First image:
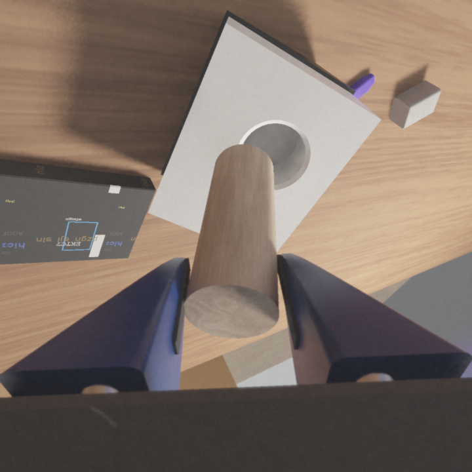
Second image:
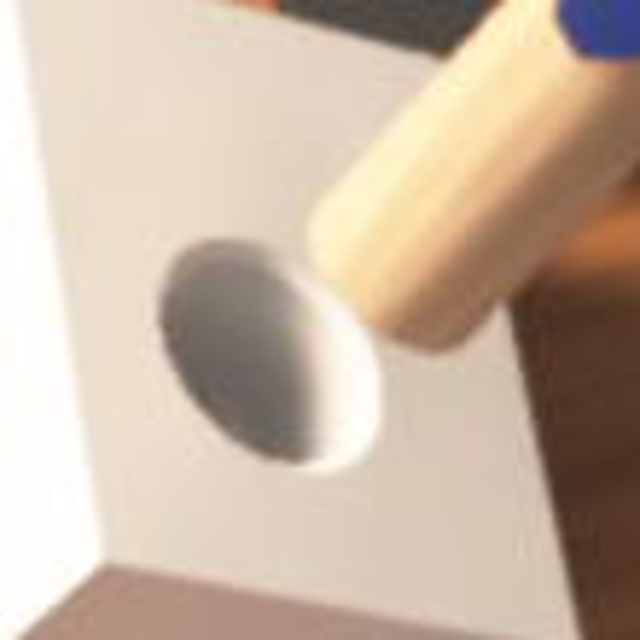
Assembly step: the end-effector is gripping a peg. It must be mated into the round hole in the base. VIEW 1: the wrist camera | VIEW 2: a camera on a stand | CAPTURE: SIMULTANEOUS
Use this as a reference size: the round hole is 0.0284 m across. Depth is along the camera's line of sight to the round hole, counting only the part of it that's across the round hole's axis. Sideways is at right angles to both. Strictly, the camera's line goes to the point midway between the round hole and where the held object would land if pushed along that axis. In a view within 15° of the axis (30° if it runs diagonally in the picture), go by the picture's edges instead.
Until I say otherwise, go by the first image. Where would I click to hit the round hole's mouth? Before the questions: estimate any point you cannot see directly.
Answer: (273, 157)
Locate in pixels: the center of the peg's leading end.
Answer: (243, 171)
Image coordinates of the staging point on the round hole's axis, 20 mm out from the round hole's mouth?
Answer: (277, 179)
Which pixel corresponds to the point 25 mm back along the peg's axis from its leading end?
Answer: (240, 210)
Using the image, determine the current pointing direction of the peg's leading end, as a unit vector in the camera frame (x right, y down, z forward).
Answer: [0.07, -0.69, 0.72]
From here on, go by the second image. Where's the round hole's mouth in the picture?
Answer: (269, 352)
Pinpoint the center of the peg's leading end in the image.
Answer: (393, 273)
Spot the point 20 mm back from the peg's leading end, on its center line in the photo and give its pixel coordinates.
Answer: (491, 169)
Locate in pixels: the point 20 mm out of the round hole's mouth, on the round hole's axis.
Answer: (367, 266)
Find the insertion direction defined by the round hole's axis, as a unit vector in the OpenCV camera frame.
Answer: [-0.53, 0.50, 0.69]
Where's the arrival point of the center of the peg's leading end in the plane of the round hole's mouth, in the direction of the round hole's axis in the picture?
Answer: (335, 324)
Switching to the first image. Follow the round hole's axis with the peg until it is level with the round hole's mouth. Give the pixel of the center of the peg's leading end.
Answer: (243, 159)
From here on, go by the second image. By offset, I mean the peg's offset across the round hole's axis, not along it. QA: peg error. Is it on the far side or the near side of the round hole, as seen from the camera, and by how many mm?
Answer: Far side, 12.6 mm
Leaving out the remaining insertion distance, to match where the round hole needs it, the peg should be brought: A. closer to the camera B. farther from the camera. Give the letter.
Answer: A
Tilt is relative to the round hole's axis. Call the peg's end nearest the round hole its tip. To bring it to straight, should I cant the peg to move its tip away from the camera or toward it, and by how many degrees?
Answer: Tip away from the camera, 5°
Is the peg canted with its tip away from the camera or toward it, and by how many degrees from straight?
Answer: Tip toward the camera, 5°
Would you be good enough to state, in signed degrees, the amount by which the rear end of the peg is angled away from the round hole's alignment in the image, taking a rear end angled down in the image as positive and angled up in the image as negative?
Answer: -5°
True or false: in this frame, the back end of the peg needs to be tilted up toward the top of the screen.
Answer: False
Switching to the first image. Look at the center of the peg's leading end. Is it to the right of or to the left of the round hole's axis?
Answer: Left
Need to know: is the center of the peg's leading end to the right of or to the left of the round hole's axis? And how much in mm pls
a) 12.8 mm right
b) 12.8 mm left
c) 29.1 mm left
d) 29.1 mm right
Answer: b
